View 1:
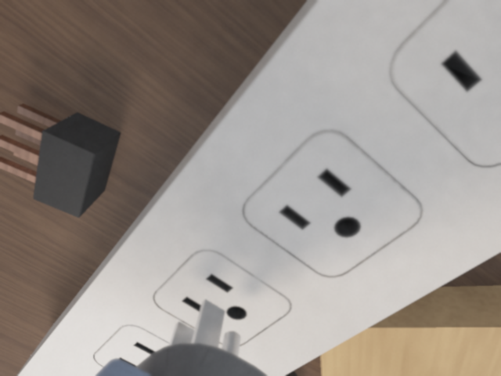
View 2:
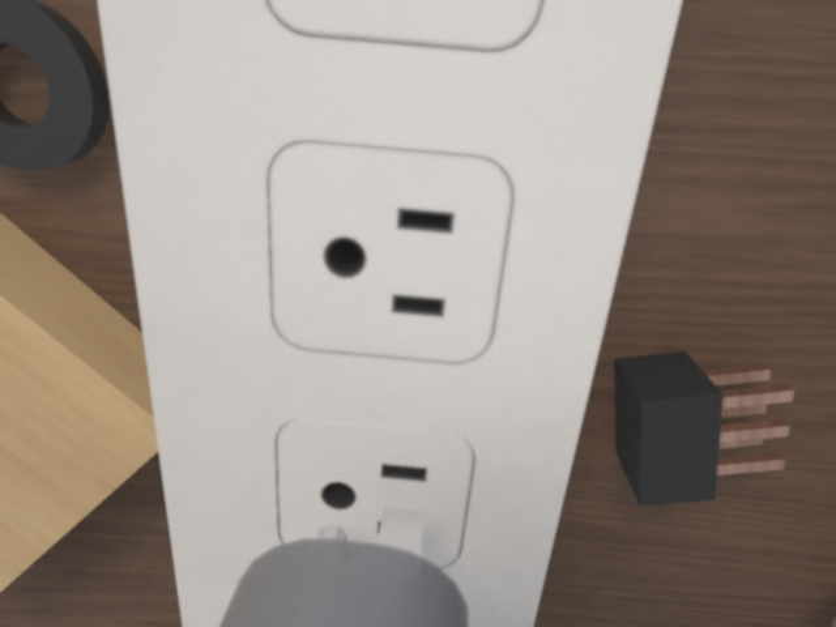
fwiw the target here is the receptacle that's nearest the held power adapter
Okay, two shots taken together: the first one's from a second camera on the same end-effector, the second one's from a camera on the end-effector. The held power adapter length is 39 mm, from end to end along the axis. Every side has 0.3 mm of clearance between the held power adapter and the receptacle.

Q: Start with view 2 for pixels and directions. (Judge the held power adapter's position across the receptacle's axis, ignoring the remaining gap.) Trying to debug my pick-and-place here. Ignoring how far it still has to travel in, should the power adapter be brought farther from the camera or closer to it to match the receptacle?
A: Closer
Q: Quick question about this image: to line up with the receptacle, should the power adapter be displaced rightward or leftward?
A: It should be displaced leftward.
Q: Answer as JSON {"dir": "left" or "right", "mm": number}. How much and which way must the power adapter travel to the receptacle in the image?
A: {"dir": "left", "mm": 1}
